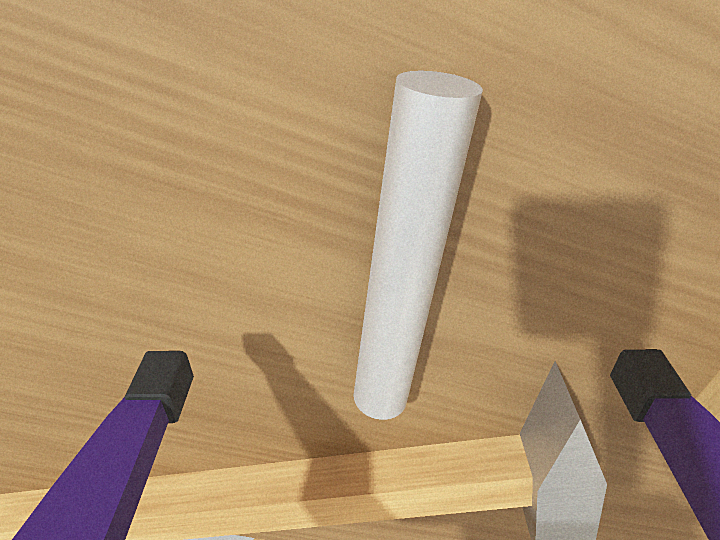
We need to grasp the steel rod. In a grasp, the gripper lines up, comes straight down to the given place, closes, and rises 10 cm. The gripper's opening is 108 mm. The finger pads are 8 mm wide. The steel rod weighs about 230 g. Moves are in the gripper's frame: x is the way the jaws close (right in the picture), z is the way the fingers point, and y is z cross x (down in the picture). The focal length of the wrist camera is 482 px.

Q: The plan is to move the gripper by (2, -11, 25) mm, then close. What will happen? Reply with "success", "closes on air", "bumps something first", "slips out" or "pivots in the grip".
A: success
